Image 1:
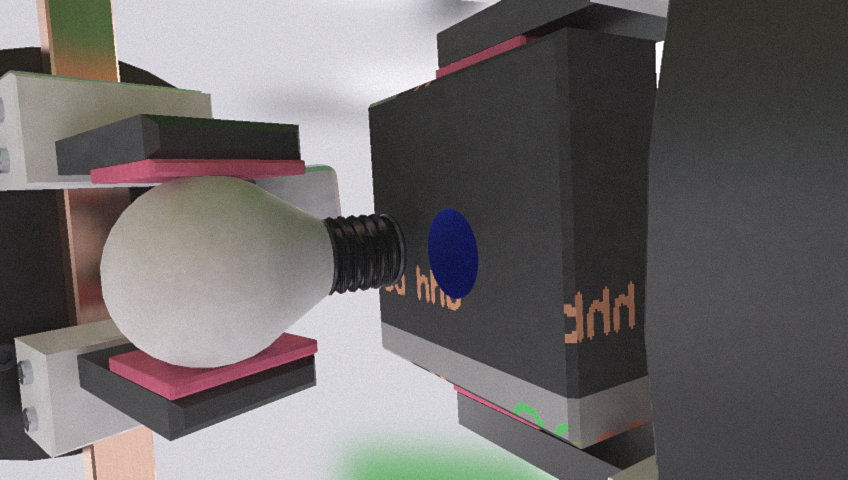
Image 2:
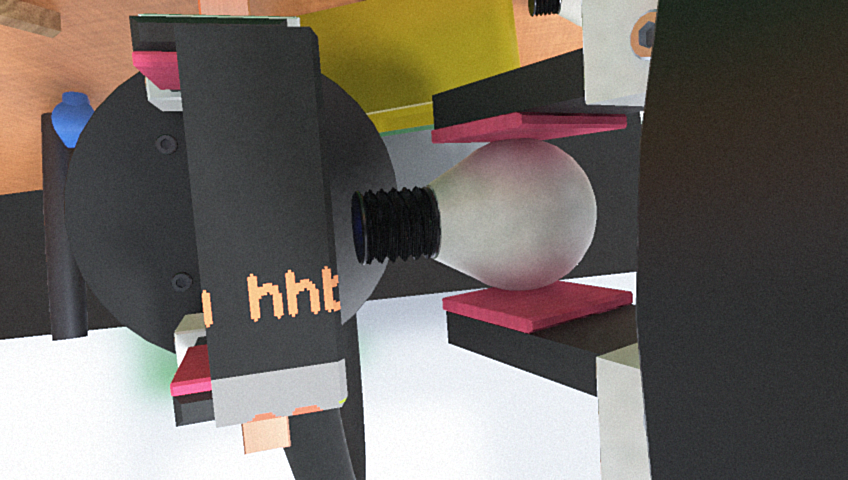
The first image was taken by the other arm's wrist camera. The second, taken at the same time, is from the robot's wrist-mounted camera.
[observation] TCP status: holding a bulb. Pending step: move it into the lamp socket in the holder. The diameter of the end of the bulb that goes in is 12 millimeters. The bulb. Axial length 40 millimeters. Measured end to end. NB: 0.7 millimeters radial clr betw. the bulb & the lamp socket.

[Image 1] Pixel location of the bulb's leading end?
[390, 249]
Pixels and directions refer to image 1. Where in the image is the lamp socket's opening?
[451, 253]
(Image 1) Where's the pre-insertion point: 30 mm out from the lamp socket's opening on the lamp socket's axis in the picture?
[242, 280]
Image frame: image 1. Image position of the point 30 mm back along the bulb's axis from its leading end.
[188, 272]
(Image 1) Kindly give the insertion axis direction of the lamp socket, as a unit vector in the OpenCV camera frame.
[0.86, -0.08, 0.51]
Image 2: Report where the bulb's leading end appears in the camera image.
[356, 228]
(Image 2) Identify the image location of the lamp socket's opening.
[321, 229]
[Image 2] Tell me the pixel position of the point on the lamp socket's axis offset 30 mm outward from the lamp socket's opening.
[484, 215]
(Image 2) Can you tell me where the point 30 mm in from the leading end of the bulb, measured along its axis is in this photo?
[532, 212]
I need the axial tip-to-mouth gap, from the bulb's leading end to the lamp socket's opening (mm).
4.8 mm
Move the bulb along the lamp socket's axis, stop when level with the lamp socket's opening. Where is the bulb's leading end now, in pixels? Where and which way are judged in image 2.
[325, 231]
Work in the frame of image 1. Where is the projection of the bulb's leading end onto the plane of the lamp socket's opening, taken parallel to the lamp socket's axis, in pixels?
[415, 246]
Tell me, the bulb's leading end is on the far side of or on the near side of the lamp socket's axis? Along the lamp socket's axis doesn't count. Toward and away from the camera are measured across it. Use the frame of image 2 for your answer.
near side
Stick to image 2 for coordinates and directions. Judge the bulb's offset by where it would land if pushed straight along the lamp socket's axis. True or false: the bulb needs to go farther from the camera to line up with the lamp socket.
True
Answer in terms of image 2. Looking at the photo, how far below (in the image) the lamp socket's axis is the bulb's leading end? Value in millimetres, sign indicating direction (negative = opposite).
0.3
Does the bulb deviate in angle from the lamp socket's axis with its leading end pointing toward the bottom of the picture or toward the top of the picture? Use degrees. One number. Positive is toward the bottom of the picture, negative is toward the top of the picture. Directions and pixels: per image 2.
0
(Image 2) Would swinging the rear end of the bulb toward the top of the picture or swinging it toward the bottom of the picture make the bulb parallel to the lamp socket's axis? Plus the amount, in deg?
0 deg
